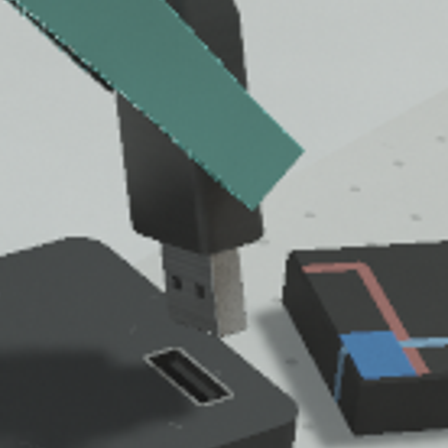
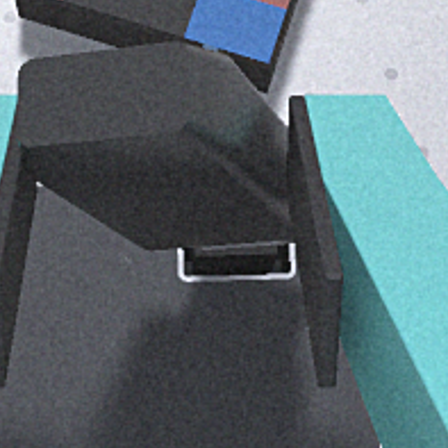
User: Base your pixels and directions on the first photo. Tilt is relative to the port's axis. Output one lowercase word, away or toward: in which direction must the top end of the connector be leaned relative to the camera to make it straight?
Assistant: toward
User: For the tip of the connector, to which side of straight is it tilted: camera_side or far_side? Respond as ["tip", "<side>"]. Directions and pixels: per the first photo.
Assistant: ["tip", "camera_side"]
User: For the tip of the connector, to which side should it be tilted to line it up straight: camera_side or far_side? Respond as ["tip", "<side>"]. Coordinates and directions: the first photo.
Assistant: ["tip", "far_side"]
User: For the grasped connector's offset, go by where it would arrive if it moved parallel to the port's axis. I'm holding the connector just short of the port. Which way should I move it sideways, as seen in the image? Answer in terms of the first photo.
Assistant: Left.
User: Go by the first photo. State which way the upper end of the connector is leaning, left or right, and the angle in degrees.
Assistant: Left, 12 degrees
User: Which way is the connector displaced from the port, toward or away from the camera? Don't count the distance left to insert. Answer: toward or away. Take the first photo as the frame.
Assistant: toward
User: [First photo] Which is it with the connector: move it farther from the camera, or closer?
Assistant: Move it farther from the camera, 0.6 mm.
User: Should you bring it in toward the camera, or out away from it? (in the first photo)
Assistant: Out away from it
